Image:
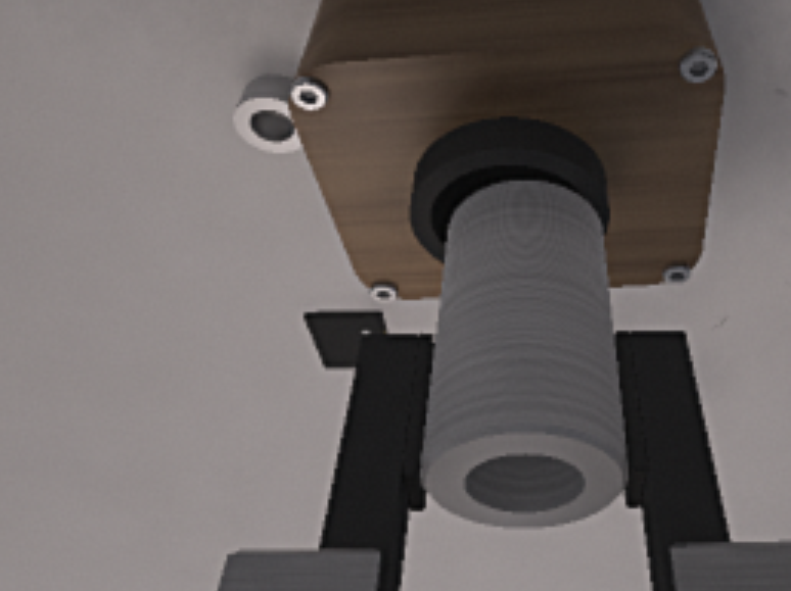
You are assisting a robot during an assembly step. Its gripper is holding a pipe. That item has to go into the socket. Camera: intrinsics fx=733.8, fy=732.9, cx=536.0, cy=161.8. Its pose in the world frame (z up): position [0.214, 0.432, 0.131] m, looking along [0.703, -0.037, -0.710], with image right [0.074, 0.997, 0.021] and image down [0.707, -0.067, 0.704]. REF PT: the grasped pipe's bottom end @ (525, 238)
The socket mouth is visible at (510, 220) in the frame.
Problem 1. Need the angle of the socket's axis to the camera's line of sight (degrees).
49 degrees
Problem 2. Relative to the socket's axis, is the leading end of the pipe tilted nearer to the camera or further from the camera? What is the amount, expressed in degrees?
further, 5 degrees
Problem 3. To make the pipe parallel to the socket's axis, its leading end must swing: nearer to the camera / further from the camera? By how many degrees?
nearer, 5 degrees
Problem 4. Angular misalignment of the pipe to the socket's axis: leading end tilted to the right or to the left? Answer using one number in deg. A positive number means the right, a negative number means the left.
+1
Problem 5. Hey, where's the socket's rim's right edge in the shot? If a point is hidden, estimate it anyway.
(588, 220)
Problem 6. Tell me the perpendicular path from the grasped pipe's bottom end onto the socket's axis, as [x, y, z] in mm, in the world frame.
[-3.9, -2.7, 0.0]
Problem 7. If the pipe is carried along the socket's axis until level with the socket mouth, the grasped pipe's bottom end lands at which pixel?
(525, 232)
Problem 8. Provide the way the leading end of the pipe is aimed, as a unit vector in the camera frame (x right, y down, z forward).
[-0.01, -0.64, 0.77]
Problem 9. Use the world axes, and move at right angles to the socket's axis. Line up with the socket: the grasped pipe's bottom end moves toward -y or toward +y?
-y
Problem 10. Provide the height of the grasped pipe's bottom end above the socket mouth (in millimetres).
1 mm
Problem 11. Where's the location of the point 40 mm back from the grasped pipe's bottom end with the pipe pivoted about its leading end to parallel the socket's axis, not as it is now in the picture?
(528, 435)
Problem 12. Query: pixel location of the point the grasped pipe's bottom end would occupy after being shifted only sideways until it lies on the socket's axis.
(510, 226)
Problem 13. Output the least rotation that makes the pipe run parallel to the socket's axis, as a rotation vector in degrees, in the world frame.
[0, 5, 0]
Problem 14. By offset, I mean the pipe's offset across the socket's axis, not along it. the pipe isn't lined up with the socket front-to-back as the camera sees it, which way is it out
back, away from the camera
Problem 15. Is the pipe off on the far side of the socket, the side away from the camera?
Yes
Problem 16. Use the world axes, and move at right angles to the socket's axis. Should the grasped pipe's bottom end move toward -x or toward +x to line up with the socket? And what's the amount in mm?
-x, 4 mm
